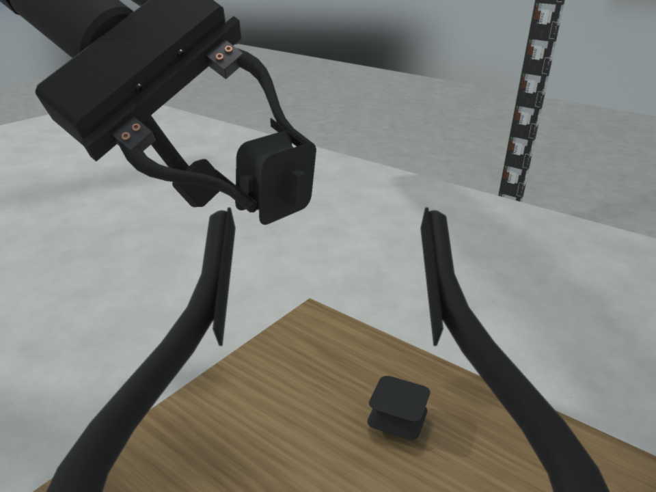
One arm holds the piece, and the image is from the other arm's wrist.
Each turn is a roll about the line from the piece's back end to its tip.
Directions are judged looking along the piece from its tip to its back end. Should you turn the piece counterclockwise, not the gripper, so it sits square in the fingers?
yes
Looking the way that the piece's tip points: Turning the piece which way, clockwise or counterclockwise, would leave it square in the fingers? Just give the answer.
clockwise
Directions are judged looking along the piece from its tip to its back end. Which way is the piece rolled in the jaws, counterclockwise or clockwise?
clockwise
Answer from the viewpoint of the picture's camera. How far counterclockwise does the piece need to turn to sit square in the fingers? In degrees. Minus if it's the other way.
29
